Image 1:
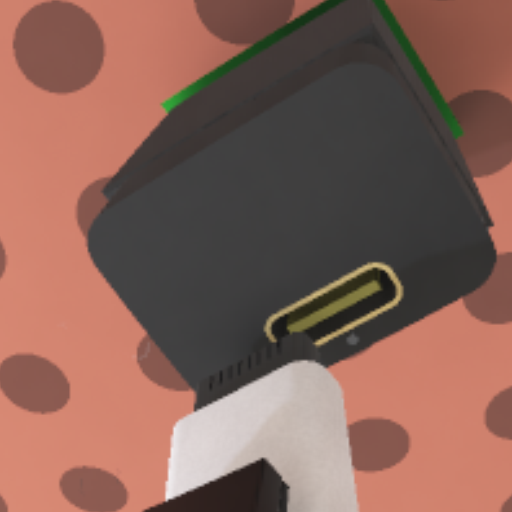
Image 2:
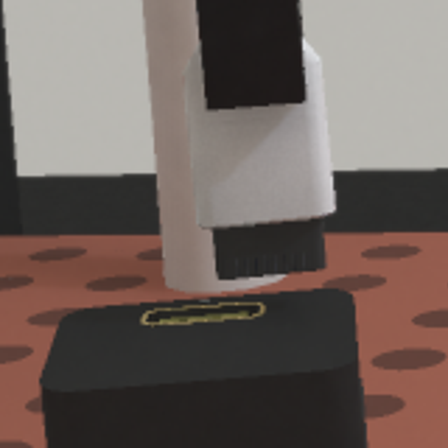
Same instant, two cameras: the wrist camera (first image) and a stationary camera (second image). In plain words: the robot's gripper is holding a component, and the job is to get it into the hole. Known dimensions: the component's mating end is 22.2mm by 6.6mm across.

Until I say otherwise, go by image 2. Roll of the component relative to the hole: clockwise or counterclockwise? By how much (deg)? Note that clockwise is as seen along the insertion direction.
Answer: 0°

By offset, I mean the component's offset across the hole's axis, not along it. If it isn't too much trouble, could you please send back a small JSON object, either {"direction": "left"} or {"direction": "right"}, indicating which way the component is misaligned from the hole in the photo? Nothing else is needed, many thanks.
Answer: {"direction": "right"}

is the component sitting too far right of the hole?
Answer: yes

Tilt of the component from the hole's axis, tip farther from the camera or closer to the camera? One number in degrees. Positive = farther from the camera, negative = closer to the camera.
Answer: -8
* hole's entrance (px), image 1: [333, 310]
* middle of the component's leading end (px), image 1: [256, 369]
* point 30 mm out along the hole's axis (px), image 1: [328, 414]
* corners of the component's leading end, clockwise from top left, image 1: [191, 385], [301, 326], [323, 352], [214, 409]
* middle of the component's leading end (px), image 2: [272, 272]
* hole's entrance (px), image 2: [203, 313]
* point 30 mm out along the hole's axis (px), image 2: [190, 170]
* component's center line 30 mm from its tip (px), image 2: [257, 124]
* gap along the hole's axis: 7.7 mm
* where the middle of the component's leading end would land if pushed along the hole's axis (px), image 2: [275, 308]
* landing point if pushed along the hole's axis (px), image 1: [260, 346]

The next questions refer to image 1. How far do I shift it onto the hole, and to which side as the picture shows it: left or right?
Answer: 11.6 mm to the right

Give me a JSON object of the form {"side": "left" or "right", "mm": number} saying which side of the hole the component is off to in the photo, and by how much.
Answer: {"side": "left", "mm": 11.6}

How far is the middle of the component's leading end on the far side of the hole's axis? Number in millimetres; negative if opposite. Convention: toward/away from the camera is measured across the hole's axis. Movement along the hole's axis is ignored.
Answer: 8.8

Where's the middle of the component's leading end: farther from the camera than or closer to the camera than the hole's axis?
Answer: farther
